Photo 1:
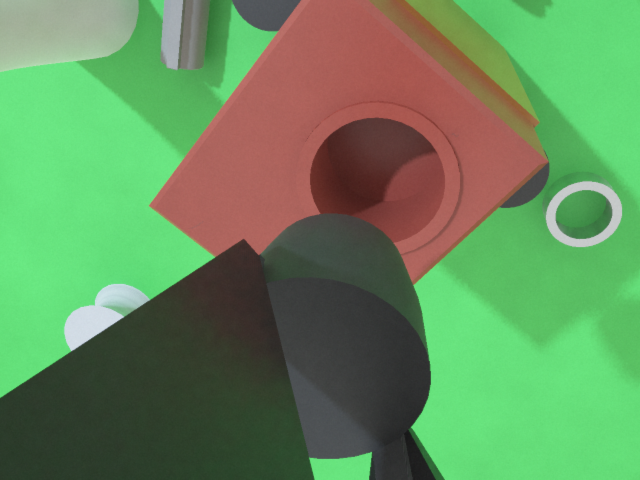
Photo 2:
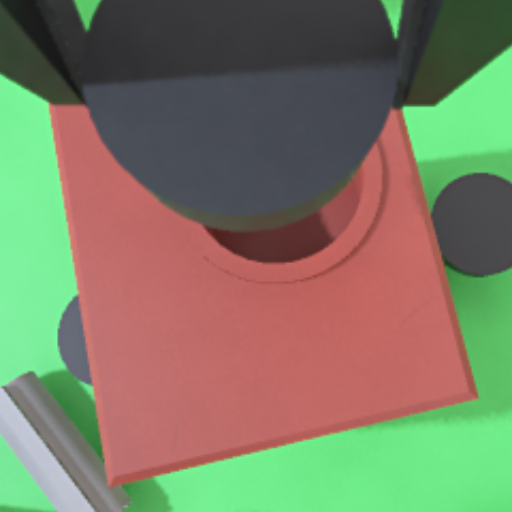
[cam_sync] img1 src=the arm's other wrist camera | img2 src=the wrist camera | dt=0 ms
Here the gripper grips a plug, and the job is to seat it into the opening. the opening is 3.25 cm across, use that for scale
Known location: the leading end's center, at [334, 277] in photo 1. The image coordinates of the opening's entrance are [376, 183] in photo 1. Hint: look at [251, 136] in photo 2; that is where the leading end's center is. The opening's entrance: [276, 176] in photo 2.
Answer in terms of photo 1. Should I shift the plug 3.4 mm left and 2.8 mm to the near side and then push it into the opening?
Not yet. That move goes the wrong way. Swing the plug's tail end 2.8° left, pivoting on its leading end. Shift the plug 3.4 mm right and 2.8 mm to the near side. Then slide it straight in.
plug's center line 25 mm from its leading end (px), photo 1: [317, 362]
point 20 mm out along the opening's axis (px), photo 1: [368, 218]
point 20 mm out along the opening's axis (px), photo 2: [269, 148]
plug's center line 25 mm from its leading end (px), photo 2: [242, 70]
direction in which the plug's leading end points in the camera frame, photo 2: [-0.04, 0.27, 0.96]
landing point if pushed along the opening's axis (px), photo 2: [271, 198]
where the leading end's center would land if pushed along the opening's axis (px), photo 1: [360, 190]
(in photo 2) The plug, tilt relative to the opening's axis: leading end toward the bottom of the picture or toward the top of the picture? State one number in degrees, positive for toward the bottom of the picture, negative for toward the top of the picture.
1.3
